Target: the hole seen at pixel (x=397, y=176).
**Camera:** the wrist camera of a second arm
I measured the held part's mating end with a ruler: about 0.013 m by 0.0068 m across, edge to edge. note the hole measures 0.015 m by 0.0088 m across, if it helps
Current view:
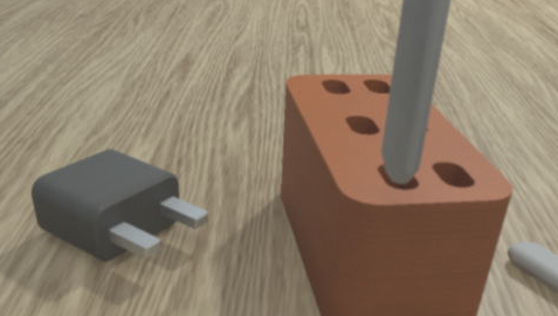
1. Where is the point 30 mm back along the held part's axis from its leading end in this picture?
(419, 41)

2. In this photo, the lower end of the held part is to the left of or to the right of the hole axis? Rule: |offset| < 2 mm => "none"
none

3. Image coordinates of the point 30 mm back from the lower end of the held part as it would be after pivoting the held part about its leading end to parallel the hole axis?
(419, 41)

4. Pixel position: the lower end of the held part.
(397, 175)

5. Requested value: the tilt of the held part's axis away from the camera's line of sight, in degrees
64°

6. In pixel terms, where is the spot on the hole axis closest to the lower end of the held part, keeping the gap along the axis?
(402, 149)

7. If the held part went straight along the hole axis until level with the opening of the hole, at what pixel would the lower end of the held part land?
(392, 204)

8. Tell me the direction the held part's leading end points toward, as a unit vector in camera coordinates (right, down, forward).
[-0.05, 0.82, 0.57]

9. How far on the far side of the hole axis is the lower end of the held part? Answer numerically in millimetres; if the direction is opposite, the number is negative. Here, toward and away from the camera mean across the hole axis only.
-16

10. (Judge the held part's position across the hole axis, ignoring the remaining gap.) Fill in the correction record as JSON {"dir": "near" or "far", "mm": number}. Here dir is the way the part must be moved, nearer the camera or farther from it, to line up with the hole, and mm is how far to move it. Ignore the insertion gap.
{"dir": "far", "mm": 16}
